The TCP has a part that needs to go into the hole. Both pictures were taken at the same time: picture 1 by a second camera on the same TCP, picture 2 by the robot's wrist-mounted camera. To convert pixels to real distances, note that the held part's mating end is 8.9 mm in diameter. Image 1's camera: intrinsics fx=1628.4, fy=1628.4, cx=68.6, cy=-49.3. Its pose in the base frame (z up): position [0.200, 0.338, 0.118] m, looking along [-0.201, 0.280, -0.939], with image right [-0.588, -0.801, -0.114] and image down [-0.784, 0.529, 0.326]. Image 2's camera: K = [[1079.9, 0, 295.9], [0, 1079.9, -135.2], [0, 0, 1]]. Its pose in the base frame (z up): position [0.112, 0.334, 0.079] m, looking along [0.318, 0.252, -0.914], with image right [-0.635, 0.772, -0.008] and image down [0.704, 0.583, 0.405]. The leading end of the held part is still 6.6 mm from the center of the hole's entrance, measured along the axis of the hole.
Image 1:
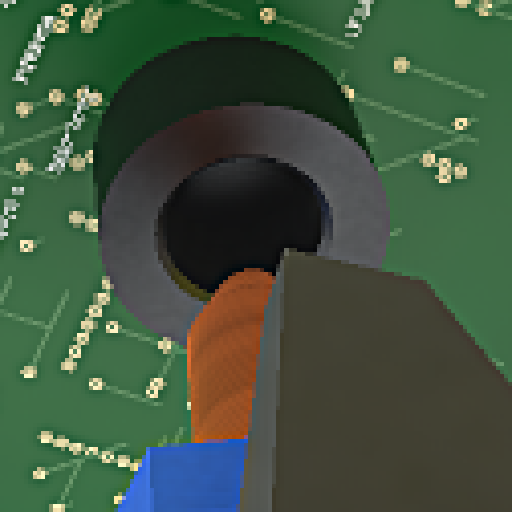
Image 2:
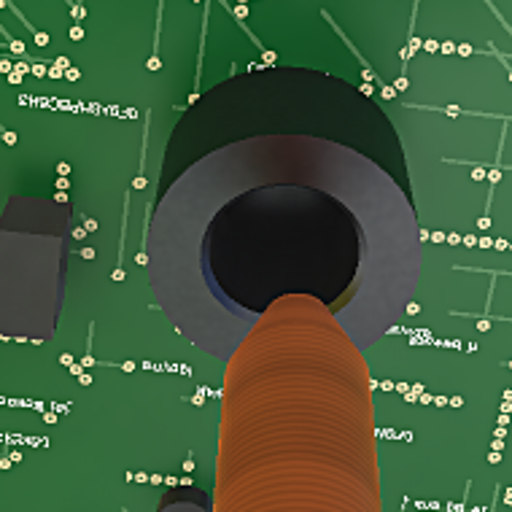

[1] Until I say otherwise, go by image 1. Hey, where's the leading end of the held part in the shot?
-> (251, 300)
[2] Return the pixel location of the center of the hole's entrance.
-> (244, 233)
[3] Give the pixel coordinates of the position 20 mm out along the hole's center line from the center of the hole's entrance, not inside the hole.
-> (287, 427)
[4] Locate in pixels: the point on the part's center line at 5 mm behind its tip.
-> (258, 346)
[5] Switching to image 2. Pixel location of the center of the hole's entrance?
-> (284, 257)
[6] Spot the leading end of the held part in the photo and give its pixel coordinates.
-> (297, 321)
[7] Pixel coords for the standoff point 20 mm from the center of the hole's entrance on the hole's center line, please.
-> (284, 489)
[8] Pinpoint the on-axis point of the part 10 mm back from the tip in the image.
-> (297, 447)
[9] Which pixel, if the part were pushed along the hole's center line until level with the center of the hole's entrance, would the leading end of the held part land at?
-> (295, 258)
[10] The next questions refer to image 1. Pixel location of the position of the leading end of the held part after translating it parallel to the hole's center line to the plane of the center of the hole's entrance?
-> (239, 243)
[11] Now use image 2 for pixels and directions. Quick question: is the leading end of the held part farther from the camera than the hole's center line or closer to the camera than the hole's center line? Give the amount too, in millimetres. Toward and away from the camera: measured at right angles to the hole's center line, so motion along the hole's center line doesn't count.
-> farther, 0.1 mm
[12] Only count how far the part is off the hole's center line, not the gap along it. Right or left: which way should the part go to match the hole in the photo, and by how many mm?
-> Left, 0.8 mm
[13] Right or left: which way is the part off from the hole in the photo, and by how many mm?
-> Right, 0.8 mm
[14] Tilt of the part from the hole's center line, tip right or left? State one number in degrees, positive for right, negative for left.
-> 1
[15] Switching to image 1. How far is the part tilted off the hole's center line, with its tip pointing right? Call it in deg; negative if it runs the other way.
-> 2
